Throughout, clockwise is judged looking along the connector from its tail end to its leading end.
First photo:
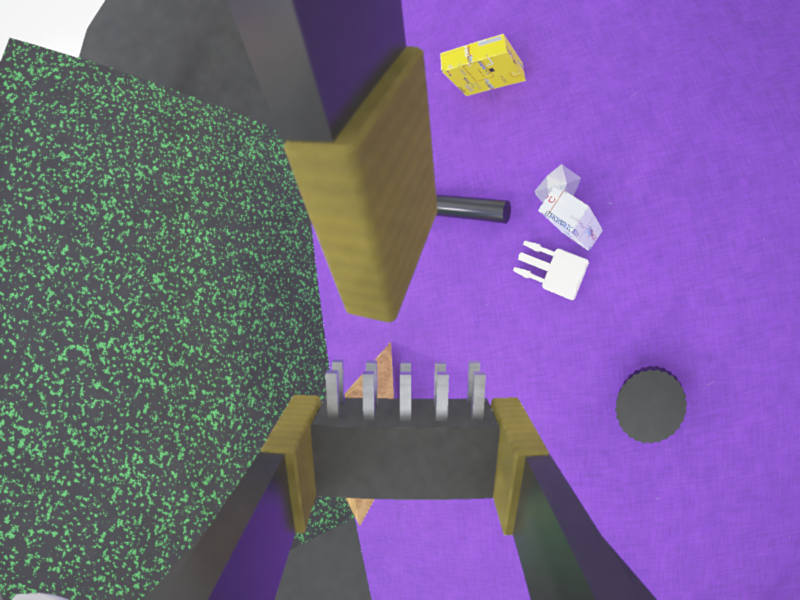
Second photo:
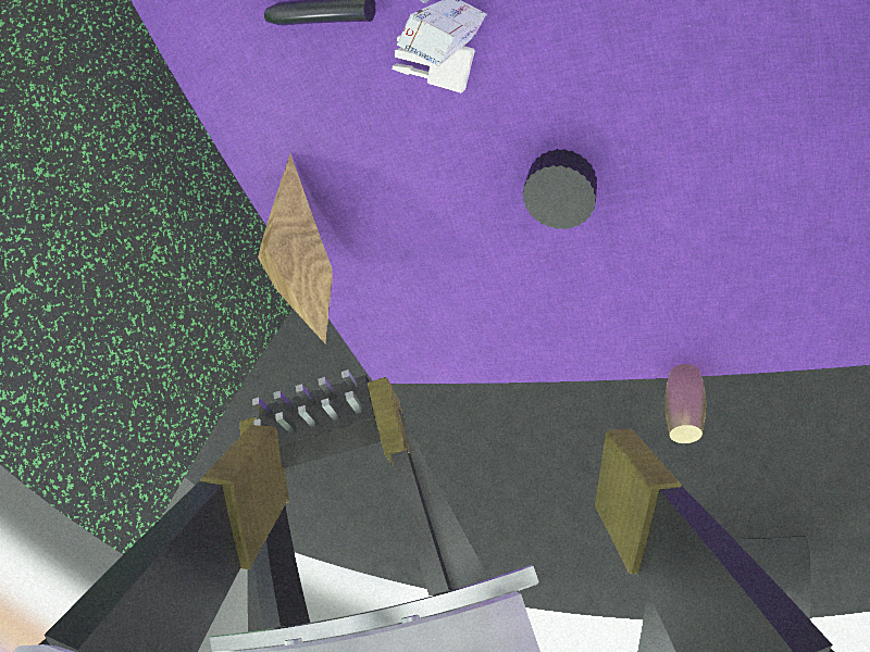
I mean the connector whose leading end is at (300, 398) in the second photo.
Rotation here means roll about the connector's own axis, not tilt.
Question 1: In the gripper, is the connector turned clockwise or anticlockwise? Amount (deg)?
0°
